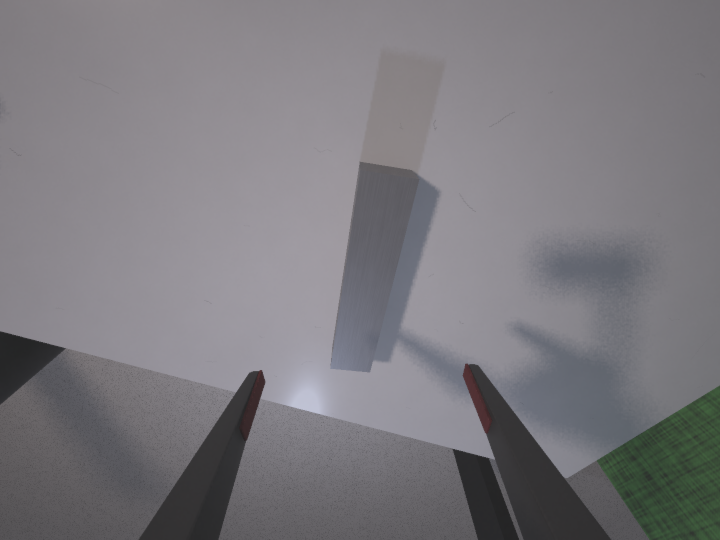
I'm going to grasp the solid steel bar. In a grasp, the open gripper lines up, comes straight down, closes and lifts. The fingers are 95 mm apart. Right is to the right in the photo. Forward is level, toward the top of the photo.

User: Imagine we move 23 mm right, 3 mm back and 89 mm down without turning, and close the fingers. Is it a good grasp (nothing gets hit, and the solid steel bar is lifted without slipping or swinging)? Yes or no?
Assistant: Yes

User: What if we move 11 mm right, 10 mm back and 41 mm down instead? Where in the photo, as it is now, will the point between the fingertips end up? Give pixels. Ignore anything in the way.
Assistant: [379, 328]

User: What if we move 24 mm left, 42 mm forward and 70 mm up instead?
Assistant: [251, 525]

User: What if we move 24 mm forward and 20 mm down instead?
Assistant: [363, 306]

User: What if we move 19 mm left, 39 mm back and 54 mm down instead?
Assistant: [335, 348]
